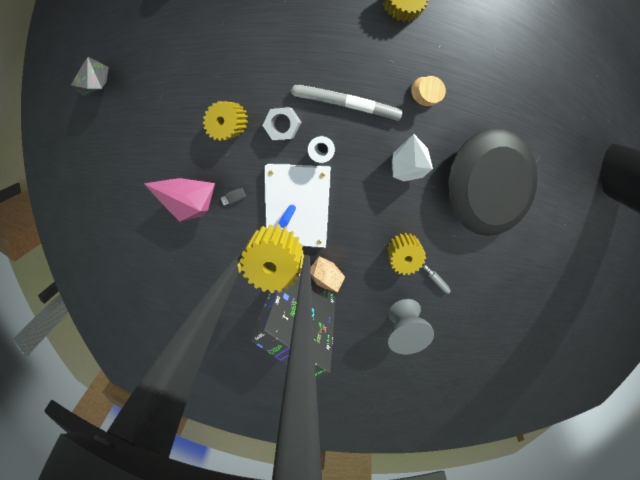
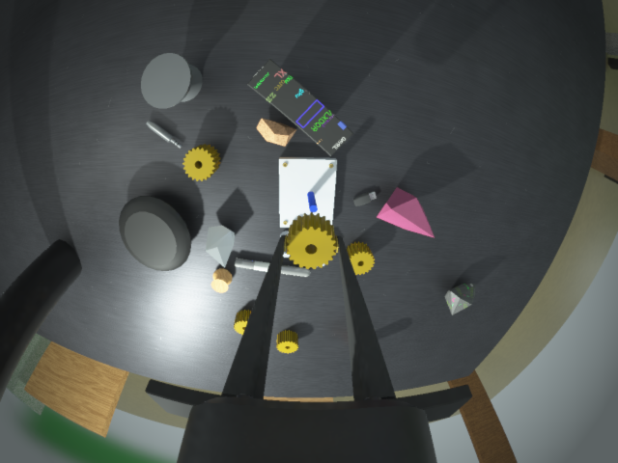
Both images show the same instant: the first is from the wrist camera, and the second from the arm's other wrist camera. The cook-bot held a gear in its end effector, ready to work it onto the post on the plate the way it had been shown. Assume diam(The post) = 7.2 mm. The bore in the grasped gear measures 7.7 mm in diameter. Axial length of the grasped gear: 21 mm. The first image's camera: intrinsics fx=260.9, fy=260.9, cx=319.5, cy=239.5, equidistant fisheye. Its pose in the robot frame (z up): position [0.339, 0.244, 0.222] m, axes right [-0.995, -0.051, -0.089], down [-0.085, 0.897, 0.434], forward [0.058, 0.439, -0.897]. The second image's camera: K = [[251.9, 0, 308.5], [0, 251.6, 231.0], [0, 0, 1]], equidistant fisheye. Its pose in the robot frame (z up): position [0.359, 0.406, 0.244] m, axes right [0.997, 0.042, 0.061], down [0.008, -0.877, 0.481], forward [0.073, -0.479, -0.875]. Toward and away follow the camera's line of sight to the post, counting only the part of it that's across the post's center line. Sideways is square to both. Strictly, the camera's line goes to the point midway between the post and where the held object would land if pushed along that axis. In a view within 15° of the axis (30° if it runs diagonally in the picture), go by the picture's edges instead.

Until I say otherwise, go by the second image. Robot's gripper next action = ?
Tilt the gear's tail end 4 degrees right, pivoting on its leading end. Shift the gear 5 mm right. Then guide it straight on.
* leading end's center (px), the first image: [275, 249]
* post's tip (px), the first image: [283, 223]
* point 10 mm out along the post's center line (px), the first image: [280, 229]
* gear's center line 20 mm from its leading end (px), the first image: [269, 266]
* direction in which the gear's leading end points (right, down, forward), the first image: [0.01, -0.43, 0.90]
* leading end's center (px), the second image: [311, 232]
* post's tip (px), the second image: [313, 209]
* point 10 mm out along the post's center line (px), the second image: [314, 213]
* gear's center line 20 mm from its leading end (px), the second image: [311, 248]
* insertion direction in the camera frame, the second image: [-0.06, -0.48, 0.87]
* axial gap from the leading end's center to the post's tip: 41 mm
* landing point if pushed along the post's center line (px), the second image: [308, 209]
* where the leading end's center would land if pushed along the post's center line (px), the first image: [289, 223]

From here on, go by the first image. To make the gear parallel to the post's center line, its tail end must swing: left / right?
left

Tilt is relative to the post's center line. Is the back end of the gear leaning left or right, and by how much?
Right, 4°
